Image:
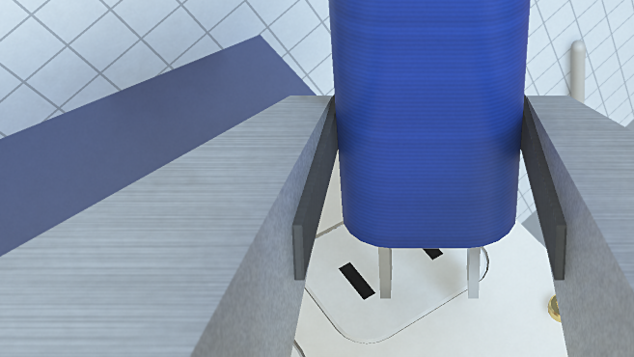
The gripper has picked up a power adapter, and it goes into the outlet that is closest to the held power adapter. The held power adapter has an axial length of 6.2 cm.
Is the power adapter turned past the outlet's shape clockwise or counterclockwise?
clockwise
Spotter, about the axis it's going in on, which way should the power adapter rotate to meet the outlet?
Counterclockwise
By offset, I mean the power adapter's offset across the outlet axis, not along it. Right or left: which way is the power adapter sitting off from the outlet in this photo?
right
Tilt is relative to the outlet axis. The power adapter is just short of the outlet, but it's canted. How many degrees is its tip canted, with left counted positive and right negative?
-3°
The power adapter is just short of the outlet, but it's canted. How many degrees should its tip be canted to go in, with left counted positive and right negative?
+3°
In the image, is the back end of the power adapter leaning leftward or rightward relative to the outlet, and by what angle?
Leftward, 3°
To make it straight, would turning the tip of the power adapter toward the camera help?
No
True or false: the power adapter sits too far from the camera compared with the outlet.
False
